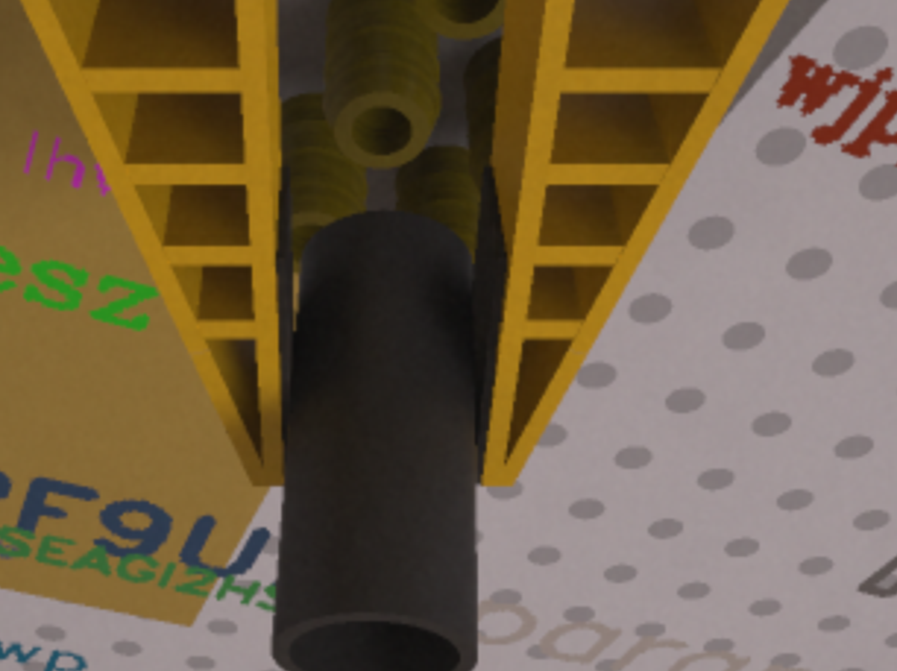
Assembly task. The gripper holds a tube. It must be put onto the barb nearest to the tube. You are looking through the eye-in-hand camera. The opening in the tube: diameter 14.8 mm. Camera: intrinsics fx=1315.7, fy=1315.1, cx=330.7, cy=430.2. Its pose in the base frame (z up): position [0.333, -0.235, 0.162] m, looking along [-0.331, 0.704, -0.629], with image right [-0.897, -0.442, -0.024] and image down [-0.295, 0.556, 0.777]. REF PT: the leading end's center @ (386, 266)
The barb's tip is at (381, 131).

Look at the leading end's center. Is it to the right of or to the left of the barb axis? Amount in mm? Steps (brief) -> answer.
Leading end at (386, 266), barb at (381, 131)
Gap along the axis ≈ 26.2 mm
Pushed straight on, it lands at (385, 109)
Its miss has a component of 4.2 px right
Scale that way ≈ 8.5 px/mm
Offset = 4.2 / 8.5 = 0.5 mm
So: Right, 0.5 mm

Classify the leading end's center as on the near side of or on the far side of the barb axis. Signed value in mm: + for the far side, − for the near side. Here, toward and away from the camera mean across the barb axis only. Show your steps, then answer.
Leading end at (386, 266), barb at (381, 131)
Gap along the axis ≈ 26.2 mm
Pushed straight on, it lands at (385, 109)
Its miss has a component of 21.4 px to the near side
Scale that way ≈ 6.9 px/mm
Offset = 21.4 / 6.9 = 3.1 mm
So: -3.1

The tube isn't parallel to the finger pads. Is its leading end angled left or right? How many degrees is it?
Right, 3°

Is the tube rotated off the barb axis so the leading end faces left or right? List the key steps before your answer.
Leading end at (386, 266)
30 mm back along its center line: (378, 519)
If it were straight, that would be at (387, 499)
The difference has a component of 9.1 px left
At about 10.99 px/mm, that's 9.1 / 10.99 = 0.8 mm
Its rear end leans asin(0.8 / 30) = 2° that way, so its leading end points right
So: Right

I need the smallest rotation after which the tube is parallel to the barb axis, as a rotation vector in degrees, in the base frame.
[6, 2, 0]

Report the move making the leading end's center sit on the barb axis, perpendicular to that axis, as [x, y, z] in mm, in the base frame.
[-1.0, 3.0, 0.0]

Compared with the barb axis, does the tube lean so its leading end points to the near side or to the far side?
Near side

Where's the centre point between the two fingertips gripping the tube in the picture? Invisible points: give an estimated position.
(380, 435)

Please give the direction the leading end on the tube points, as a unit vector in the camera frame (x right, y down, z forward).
[0.05, -0.84, 0.54]
